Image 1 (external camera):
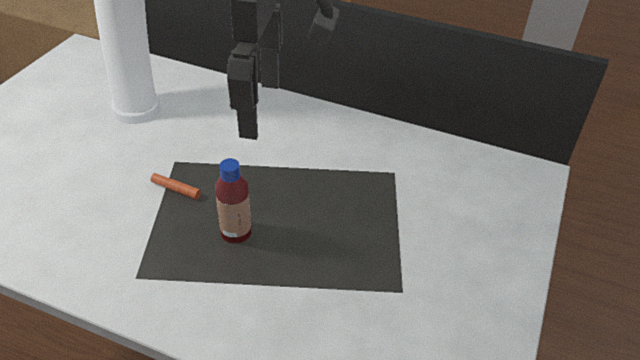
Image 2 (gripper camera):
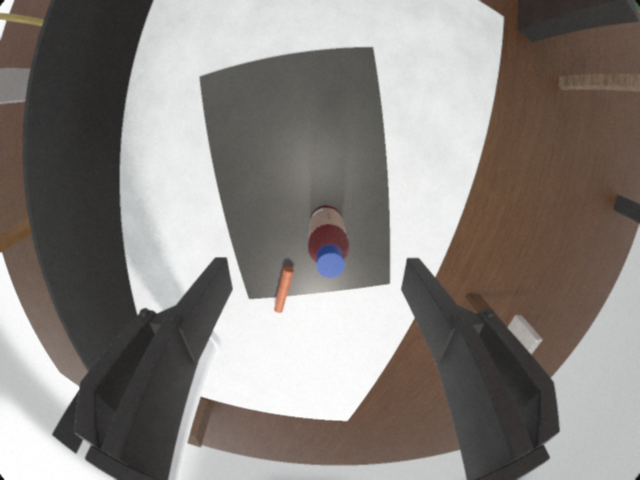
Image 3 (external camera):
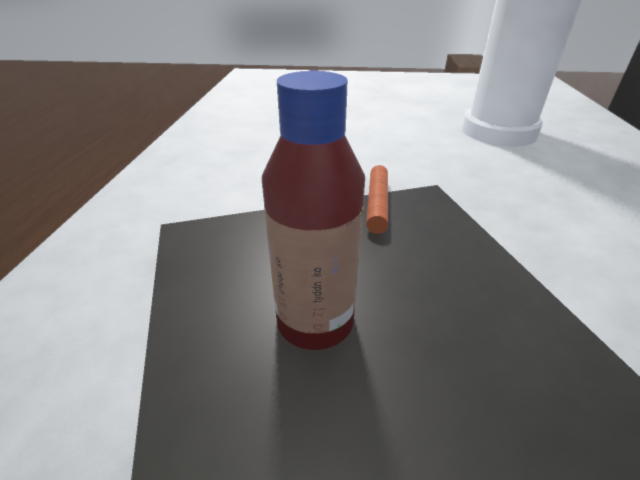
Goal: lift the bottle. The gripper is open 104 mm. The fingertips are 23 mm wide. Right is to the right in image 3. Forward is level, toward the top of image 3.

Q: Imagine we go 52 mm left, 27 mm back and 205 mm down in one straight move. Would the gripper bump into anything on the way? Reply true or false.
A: false
